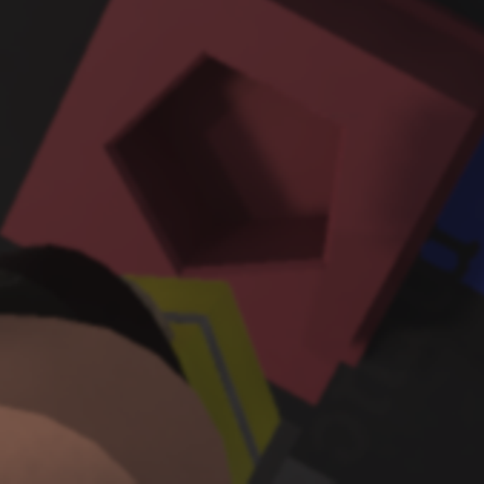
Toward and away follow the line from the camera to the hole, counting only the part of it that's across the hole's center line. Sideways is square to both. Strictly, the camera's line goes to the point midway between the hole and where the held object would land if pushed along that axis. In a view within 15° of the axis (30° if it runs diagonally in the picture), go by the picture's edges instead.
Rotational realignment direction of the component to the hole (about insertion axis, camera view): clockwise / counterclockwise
clockwise
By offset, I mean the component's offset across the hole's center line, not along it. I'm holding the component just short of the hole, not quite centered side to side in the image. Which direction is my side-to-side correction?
Leftward.
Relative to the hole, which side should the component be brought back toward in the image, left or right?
Left
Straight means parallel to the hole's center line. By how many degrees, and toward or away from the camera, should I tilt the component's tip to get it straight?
2 degrees, toward the camera.
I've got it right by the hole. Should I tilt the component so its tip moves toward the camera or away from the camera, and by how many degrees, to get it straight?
Tip toward the camera, 2°
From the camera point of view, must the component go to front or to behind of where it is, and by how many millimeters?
To front, 5 mm
